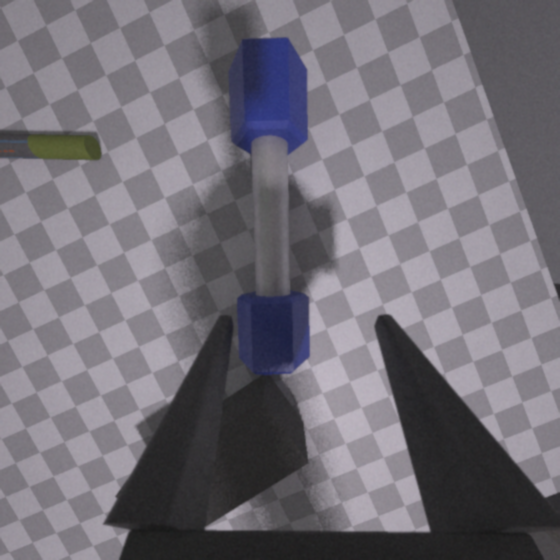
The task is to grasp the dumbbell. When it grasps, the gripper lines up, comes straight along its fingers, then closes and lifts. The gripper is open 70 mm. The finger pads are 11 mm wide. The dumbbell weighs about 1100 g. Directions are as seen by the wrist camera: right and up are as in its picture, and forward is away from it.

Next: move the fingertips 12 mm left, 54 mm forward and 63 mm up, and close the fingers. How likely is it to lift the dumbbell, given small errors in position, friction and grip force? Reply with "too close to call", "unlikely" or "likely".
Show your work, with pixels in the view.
Open fingertips: (230, 221) and (327, 220)
Their height above the table: 14 mm
Way in: clear.
The fingers overlap it by 28 mm from their tips.
Width at the pads: 23 mm
Once gripped, the pads press on it head-on.
Weight: about 1100 g
Center of mass: (271, 221)
The pads can hold that.
Answer: likely

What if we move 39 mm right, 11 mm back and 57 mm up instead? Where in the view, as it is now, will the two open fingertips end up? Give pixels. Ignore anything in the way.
(316, 198) and (474, 196)

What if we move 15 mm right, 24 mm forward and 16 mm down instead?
(266, 340) and (384, 340)
